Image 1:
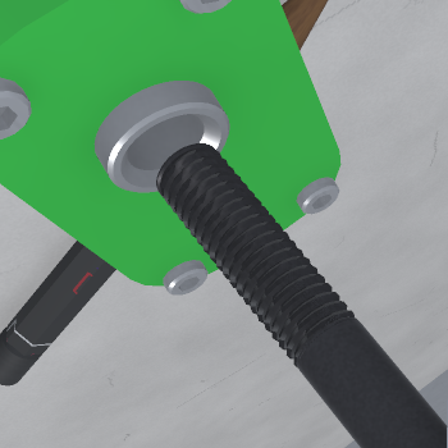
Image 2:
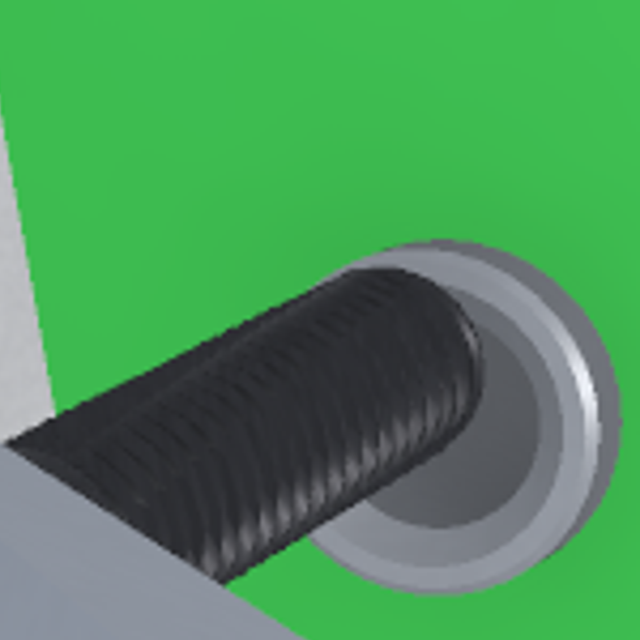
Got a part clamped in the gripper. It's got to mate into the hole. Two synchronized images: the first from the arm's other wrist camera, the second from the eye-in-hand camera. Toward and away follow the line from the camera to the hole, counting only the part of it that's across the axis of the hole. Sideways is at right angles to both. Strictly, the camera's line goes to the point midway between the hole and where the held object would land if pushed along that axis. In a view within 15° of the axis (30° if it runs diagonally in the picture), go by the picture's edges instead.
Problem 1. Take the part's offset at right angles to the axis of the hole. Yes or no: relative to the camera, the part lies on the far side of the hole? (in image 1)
Yes
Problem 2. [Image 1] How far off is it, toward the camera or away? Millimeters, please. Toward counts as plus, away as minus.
-2.7 mm
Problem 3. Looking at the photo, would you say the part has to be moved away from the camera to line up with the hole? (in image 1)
No
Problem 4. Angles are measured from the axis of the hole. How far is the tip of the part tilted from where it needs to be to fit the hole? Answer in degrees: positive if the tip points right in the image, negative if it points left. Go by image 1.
-7°
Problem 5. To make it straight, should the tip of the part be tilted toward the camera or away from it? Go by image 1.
The tip should be tilted 6° toward the camera.
